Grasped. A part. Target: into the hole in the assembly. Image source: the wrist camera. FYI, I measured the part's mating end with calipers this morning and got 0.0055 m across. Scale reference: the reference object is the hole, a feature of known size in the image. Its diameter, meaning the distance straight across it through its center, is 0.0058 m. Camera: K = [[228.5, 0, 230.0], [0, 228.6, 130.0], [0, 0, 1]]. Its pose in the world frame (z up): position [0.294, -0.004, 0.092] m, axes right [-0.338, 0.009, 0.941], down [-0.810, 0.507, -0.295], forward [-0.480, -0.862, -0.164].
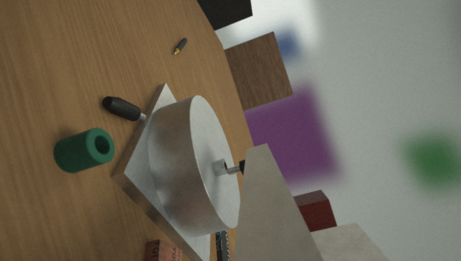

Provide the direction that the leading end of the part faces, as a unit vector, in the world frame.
[0.00, 0.00, -1.00]
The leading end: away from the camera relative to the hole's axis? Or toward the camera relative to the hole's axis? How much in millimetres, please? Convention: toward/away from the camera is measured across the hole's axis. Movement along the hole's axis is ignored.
Unclear from this view: probably between 15.0 mm toward and 0.0 mm. I'd look again from closer, or from another side.
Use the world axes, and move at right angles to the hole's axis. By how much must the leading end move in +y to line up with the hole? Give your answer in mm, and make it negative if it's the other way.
-7.2
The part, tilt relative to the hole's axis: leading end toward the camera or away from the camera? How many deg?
Can't tell exactly from this view: probably between 17° toward and 17° away. I'd look again from closer, or from another side.
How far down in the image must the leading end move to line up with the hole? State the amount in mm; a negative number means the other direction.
-5.1
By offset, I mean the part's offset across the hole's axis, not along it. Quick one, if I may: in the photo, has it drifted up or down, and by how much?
Down, 5.1 mm
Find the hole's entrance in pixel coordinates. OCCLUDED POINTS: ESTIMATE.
[225, 165]
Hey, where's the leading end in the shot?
[227, 172]
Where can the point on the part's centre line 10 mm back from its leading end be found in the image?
[240, 168]
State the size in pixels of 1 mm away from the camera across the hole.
0.3
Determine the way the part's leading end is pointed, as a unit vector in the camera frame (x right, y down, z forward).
[-0.94, 0.30, 0.16]
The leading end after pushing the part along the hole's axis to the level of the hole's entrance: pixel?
[225, 172]
